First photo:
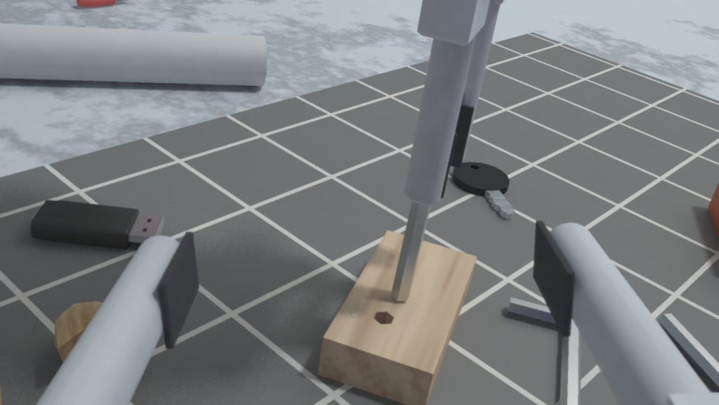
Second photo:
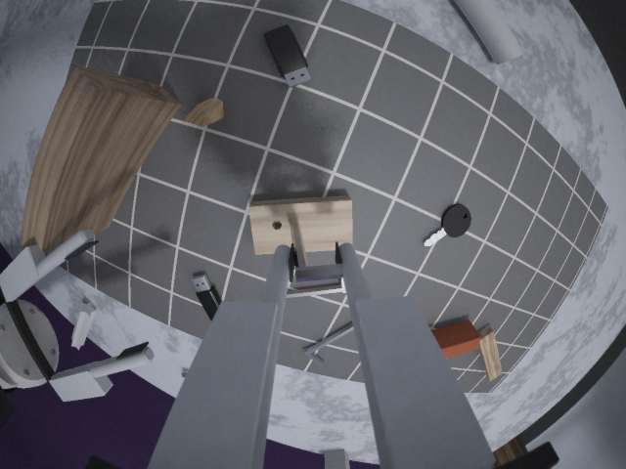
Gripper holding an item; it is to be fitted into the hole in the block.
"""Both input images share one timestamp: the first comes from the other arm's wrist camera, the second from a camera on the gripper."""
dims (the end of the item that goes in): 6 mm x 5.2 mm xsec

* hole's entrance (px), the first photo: x=383, y=317
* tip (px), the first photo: x=399, y=297
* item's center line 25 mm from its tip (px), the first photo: x=416, y=225
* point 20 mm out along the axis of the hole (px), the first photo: x=394, y=262
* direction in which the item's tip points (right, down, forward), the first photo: [-0.18, 0.90, 0.41]
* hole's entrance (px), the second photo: x=276, y=225
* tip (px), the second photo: x=295, y=226
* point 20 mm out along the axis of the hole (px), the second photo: x=272, y=236
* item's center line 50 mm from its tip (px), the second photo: x=301, y=262
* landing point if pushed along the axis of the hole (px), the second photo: x=295, y=226
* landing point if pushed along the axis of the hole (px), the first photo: x=399, y=298
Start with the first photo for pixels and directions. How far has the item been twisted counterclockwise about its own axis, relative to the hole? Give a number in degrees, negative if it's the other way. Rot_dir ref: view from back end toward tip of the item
-2
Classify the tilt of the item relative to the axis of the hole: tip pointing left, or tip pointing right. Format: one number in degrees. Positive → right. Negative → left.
-1
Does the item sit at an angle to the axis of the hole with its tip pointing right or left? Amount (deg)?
left, 1°
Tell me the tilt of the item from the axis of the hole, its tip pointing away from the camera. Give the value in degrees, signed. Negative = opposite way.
-6
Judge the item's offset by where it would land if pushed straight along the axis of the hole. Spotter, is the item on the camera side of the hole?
No
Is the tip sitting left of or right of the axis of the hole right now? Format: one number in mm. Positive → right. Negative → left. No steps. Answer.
3.5
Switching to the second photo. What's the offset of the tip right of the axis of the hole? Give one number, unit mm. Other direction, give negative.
11.2
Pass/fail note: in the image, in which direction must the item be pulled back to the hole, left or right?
Left
